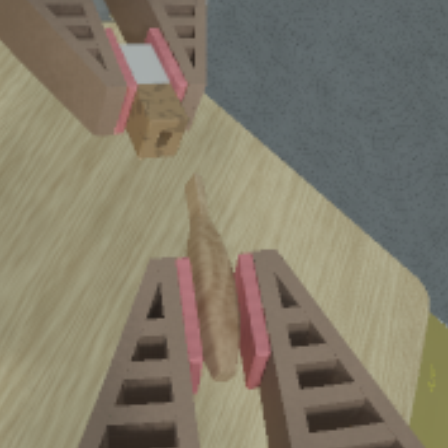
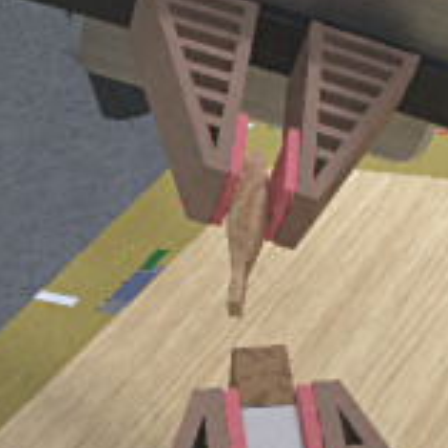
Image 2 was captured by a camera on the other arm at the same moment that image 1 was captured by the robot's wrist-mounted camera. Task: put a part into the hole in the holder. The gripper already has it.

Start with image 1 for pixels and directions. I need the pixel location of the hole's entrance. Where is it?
[163, 140]

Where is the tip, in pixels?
[194, 180]

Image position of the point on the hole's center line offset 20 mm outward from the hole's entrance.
[199, 217]

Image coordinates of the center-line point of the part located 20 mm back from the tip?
[207, 269]

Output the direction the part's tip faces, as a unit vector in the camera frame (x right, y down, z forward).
[-0.08, -0.69, 0.72]

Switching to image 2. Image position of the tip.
[234, 309]

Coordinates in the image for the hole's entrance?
[256, 364]

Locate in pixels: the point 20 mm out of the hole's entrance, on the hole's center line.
[242, 268]

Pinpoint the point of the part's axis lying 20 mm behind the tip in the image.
[246, 227]

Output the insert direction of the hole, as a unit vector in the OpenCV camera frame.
[0.07, 0.70, -0.71]

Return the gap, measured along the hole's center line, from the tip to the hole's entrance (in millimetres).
11.1 mm

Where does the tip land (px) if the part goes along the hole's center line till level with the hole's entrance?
[241, 365]

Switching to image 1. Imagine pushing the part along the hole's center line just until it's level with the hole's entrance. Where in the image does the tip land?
[174, 139]

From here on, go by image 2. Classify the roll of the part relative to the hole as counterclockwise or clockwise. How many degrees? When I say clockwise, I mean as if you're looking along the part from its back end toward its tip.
Hard to tell from this view: probably between 37° clockwise and 3° clockwise. A closer look or another angle would help.

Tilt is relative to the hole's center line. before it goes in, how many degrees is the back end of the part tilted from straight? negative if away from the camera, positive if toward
-6°

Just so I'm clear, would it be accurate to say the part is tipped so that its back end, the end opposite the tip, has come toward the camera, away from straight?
No

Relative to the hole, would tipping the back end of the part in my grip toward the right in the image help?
No

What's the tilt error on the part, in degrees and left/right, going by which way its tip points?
12° left
